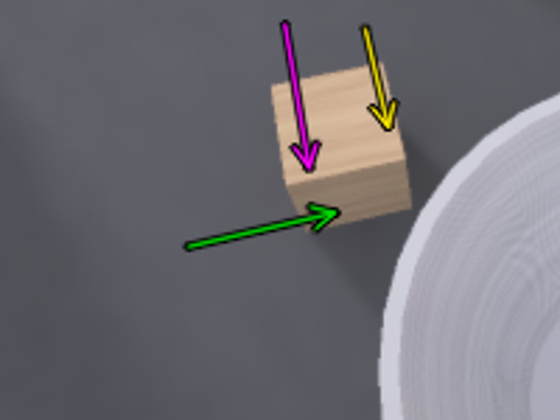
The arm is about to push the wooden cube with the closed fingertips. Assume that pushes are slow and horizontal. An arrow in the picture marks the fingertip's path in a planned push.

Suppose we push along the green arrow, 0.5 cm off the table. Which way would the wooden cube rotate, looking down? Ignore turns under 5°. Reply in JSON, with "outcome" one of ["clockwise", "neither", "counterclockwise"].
{"outcome": "counterclockwise"}
